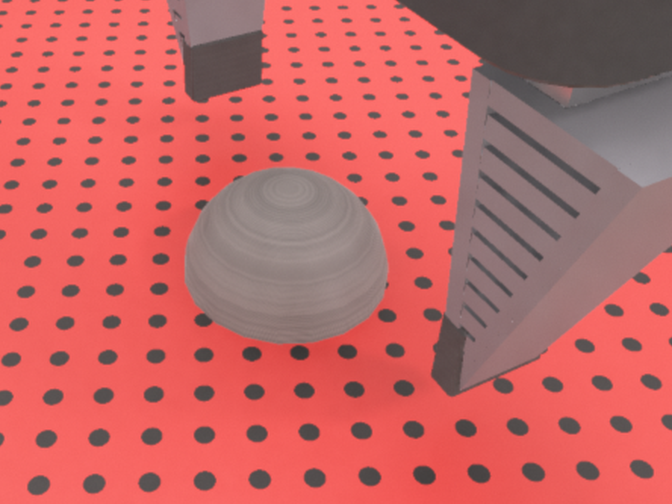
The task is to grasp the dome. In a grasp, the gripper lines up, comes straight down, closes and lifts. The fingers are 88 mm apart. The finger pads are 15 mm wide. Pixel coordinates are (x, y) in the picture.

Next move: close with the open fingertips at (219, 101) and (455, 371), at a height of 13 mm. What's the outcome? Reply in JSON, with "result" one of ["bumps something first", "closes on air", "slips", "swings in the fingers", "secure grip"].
{"result": "slips"}
